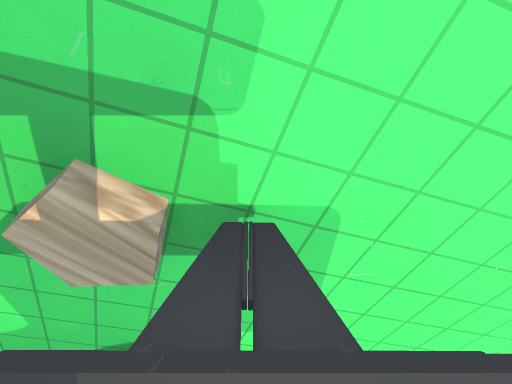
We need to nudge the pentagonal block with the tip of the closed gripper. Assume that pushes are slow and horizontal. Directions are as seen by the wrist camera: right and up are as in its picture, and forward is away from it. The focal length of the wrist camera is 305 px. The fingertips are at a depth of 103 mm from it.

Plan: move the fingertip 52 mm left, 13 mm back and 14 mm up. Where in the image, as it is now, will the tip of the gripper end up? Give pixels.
(73, 184)

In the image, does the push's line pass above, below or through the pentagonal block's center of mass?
Above it

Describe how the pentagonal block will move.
It slides, and turns counterclockwise by about 55° (seen from above).
